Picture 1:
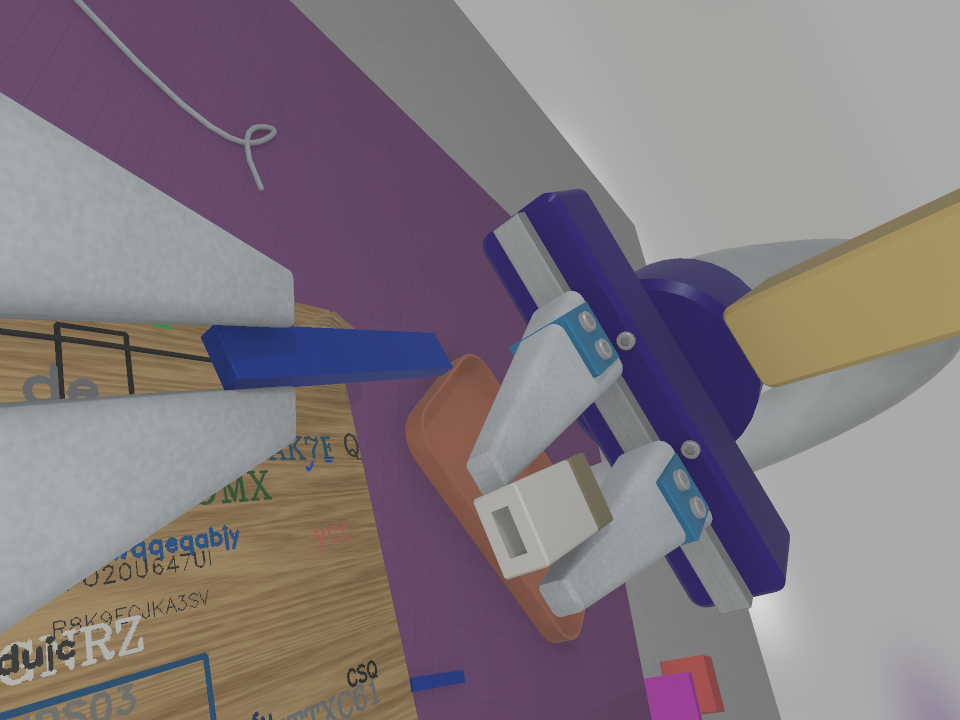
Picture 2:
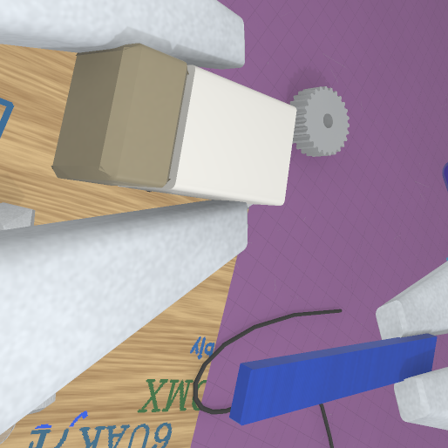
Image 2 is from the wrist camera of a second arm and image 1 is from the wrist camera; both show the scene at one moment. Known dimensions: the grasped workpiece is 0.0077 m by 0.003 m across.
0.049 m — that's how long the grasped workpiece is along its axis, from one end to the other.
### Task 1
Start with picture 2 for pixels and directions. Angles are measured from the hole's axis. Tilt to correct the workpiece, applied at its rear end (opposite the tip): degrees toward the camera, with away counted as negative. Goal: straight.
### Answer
-9°

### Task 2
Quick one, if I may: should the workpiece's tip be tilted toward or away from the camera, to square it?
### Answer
Toward

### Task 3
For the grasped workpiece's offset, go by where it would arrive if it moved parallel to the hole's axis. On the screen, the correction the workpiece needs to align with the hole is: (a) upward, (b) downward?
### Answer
(a) upward

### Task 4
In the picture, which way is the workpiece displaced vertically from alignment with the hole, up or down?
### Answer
Down

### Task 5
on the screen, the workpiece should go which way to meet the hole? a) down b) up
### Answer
b
